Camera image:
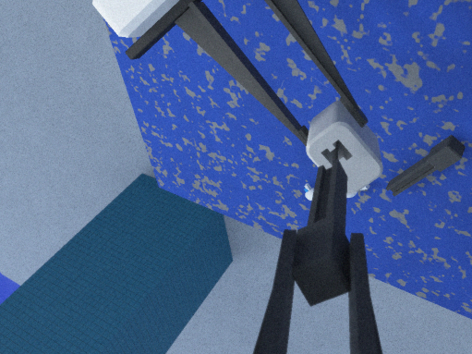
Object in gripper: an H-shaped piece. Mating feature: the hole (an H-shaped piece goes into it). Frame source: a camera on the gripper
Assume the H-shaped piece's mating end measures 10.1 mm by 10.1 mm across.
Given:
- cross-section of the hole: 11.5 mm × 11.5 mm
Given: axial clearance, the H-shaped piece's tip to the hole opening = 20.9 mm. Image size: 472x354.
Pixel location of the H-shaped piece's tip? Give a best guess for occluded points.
(333, 171)

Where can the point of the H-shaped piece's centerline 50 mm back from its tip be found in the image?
(326, 229)

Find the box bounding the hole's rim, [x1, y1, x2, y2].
[322, 140, 351, 167]

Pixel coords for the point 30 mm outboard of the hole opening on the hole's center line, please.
(336, 183)

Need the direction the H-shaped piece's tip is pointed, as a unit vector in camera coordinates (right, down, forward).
[0.08, -0.28, 0.96]

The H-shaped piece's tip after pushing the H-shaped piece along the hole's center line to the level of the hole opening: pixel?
(333, 152)

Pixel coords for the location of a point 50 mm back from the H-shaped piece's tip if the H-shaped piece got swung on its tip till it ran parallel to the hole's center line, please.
(330, 235)

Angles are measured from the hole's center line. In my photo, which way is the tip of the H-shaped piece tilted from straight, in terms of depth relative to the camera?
Away from the camera

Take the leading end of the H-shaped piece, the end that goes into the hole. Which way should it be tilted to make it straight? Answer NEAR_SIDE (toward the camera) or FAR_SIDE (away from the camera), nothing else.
NEAR_SIDE

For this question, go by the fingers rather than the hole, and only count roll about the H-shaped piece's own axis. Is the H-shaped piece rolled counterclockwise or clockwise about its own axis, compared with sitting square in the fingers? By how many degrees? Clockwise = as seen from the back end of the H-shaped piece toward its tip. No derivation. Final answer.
counterclockwise, 29 deg

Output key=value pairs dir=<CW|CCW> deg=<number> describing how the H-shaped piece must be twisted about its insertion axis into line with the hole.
dir=CCW deg=12

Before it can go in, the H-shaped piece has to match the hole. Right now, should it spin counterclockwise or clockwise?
counterclockwise

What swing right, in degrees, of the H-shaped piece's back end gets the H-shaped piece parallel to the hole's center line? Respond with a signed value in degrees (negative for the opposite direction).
2

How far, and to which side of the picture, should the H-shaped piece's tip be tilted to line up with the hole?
2° to the left

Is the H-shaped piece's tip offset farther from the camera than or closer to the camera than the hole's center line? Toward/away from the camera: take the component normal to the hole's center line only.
closer

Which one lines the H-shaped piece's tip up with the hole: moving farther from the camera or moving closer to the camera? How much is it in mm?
farther, 0.8 mm

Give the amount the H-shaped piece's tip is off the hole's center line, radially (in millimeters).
1.8 mm
